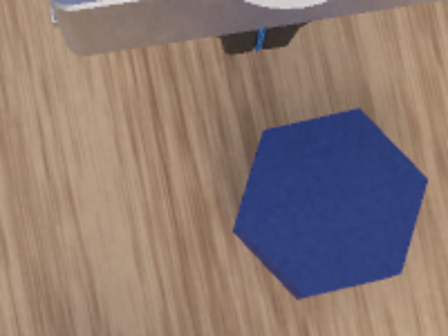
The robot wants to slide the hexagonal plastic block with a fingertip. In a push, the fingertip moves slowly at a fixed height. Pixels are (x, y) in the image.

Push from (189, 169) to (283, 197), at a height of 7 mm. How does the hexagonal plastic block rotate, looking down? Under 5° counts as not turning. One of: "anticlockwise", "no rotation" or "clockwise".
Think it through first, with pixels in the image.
In the image, it goes mostly right.
The center of mass is at (327, 206).
The push's line passes through the center of mass.
Pushing right, through the center of mass, slides it with almost no turn.
Answer: no rotation
